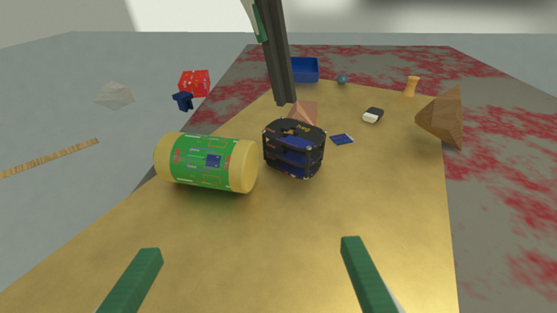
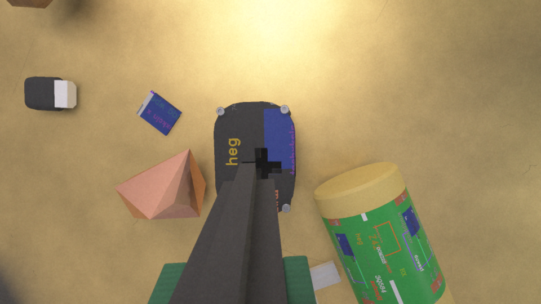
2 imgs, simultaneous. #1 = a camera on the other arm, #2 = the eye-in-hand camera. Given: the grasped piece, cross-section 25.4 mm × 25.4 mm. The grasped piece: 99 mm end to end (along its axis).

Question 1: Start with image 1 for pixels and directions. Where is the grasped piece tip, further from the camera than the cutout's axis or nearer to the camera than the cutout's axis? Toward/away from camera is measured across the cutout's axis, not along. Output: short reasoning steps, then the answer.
Tip at [285, 100], cutout at [288, 132]
Gap along the axis ≈ 39.7 mm
Pushed straight in, it lands at [285, 130]
Its miss has a component of 1.4 px further from the camera
Scale that way ≈ 0.44 px/mm
Offset = 1.4 / 0.44 = 3.2 mm
Answer: further

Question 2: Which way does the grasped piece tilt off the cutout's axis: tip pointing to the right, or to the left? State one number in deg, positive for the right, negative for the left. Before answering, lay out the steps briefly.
Tip at [285, 100]
50 mm back along its center line: [276, 55]
If it were straight, that would be at [286, 53]
The difference has a component of 9.2 px to the left
At about 1.01 px/mm, that's 9.2 / 1.01 = 9.1 mm
Its tail end leans asin(9.1 / 50) = 10° that way, so its tip points to the right
Answer: 10

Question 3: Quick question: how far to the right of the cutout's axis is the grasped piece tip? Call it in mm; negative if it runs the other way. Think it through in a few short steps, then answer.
Tip at [285, 100], cutout at [288, 132]
Gap along the axis ≈ 39.7 mm
Pushed straight in, it lands at [285, 130]
Its miss has a component of 3.0 px to the left
Scale that way ≈ 0.81 px/mm
Offset = 3.0 / 0.81 = 3.7 mm
Answer: -3.7

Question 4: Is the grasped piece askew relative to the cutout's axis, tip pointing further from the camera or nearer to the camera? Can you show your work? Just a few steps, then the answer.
If it were straight, the grasped piece would be seen about 65° from end-on
It's seen about 64° from end-on
Its tail end leans 65 - 64 = 1° nearer to the camera, so its tip points further from the camera
Answer: further
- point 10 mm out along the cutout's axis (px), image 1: [288, 125]
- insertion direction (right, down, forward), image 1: [0.01, 0.78, 0.63]
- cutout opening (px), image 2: [261, 167]
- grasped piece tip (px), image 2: [249, 187]
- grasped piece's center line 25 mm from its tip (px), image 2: [246, 206]
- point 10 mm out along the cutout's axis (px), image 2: [259, 170]
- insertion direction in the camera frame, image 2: [0.11, -0.07, 0.99]
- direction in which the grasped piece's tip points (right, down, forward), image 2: [-0.02, -0.21, 0.98]
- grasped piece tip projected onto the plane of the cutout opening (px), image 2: [260, 175]
